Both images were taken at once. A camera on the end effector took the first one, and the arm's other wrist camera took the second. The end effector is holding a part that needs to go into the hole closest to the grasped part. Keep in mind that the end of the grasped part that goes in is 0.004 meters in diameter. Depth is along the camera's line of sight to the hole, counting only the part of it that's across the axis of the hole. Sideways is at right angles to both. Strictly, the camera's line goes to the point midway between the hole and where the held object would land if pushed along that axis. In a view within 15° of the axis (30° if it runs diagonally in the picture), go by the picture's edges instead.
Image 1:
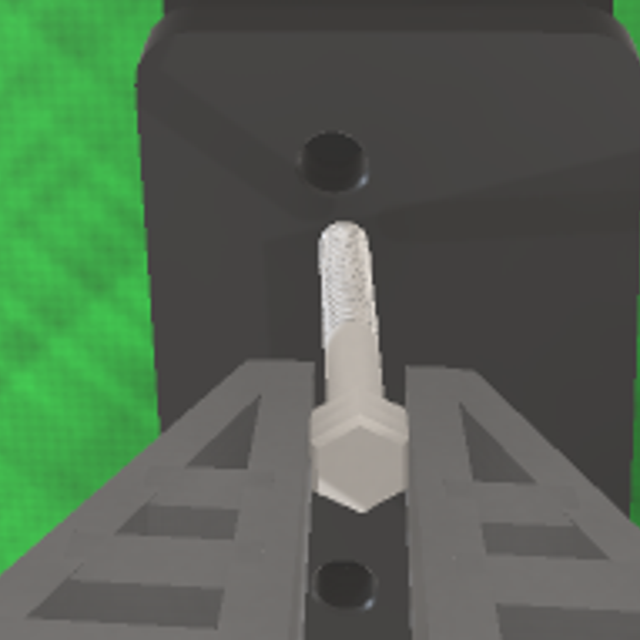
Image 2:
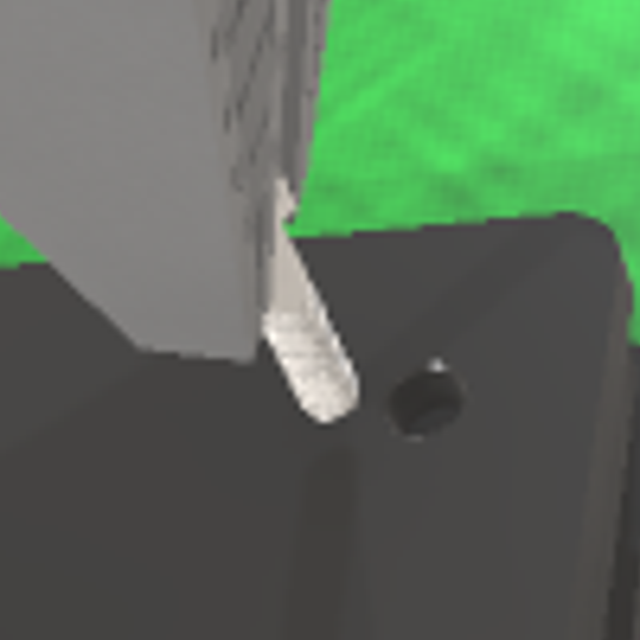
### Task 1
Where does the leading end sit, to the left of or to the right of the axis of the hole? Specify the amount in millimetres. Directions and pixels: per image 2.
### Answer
5 mm left
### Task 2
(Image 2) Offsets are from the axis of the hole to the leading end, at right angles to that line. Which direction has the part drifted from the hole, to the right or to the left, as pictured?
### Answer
It has drifted to the left.
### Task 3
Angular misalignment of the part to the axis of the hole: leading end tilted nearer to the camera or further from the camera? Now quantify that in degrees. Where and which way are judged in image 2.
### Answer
5.2° further
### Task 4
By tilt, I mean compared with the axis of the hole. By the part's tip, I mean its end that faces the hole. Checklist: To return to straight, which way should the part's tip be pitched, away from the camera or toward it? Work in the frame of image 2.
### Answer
The tip should be pitched 5.2° toward the camera.
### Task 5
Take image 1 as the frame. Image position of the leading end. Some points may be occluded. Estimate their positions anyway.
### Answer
x=343, y=242
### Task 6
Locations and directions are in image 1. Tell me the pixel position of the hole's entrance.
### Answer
x=332, y=165
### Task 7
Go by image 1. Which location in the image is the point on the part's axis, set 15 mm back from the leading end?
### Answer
x=354, y=386
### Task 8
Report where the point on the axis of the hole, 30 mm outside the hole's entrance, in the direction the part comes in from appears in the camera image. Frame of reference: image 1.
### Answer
x=317, y=506
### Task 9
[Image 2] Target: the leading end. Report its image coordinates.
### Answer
x=331, y=395
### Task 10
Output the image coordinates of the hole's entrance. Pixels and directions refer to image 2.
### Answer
x=424, y=399
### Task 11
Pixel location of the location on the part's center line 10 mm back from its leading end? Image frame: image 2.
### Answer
x=285, y=303
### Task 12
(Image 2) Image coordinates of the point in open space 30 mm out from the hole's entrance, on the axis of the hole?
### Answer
x=262, y=61
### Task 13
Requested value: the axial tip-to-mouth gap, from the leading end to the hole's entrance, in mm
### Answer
2
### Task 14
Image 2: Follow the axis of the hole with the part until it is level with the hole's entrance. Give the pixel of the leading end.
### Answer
x=341, y=415
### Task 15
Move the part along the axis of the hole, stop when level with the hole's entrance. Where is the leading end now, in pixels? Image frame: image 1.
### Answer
x=344, y=225
